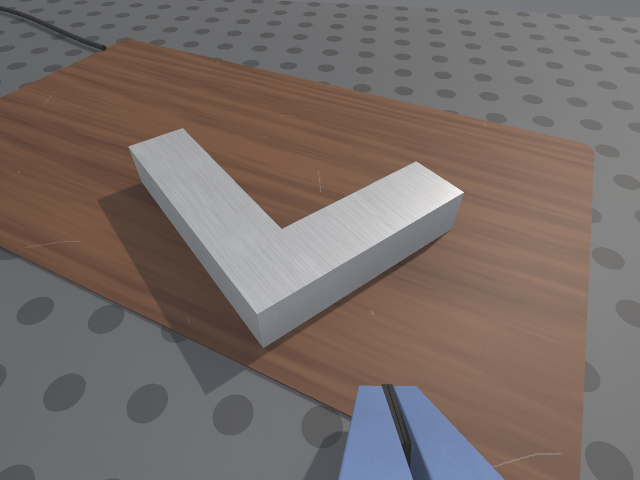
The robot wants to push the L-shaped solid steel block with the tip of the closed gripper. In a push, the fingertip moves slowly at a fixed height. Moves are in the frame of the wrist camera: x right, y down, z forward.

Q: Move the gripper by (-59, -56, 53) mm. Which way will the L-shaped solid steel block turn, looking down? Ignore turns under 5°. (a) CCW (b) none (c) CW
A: c
